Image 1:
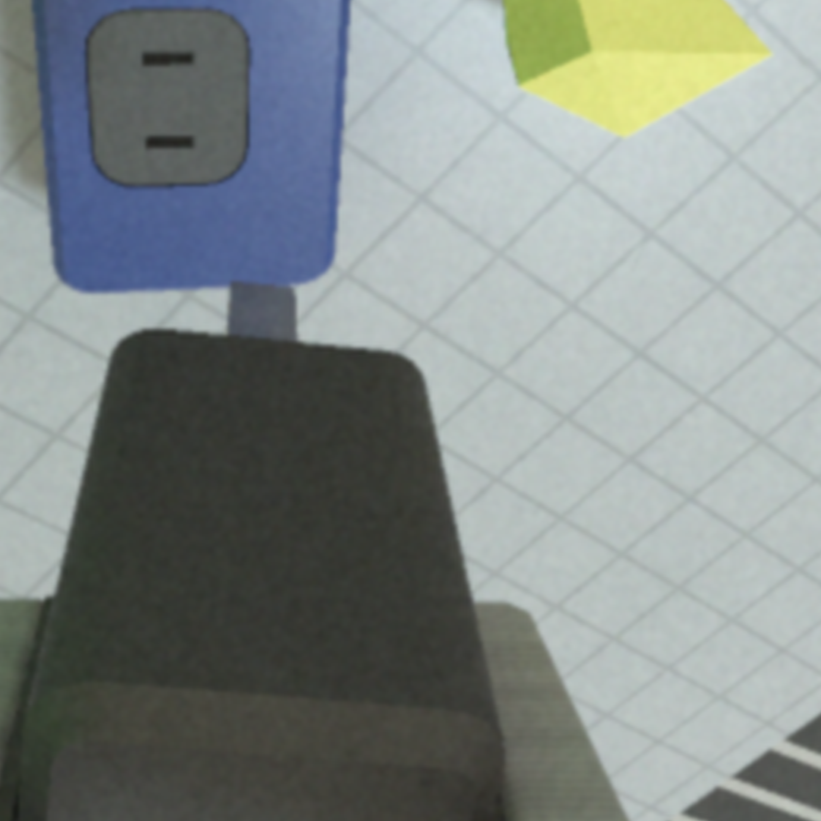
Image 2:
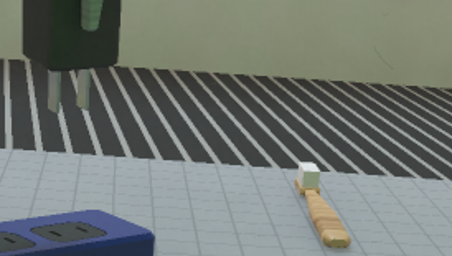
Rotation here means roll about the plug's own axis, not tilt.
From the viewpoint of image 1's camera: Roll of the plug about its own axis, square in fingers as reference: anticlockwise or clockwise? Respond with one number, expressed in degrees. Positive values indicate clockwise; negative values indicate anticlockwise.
6
